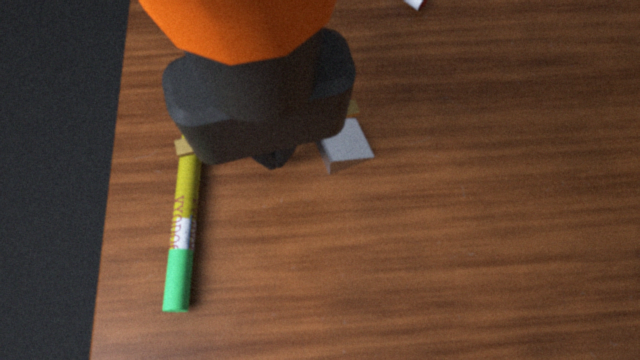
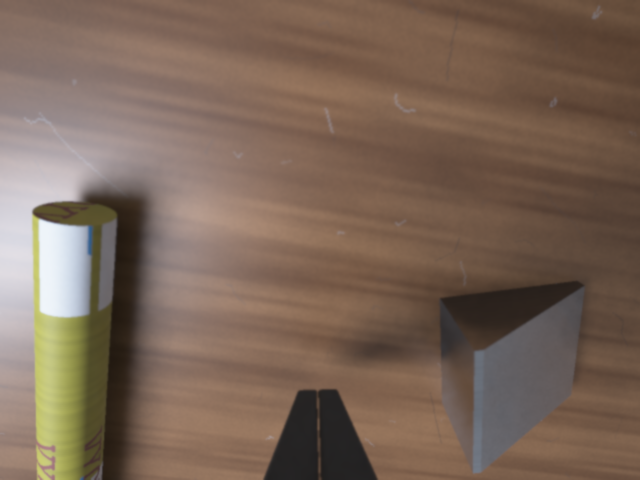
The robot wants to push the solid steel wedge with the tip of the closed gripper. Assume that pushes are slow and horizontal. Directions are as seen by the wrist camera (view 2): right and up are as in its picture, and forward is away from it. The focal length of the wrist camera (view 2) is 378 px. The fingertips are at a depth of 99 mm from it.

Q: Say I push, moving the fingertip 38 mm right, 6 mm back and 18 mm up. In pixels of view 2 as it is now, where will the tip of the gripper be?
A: [472, 336]

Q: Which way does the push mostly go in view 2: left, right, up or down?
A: right

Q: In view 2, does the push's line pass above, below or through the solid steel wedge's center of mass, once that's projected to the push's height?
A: Above it

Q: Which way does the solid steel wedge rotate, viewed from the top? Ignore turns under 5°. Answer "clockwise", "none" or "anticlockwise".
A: clockwise

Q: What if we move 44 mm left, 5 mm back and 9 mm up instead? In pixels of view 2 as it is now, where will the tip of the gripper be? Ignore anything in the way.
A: [138, 370]

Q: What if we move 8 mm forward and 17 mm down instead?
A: [318, 447]
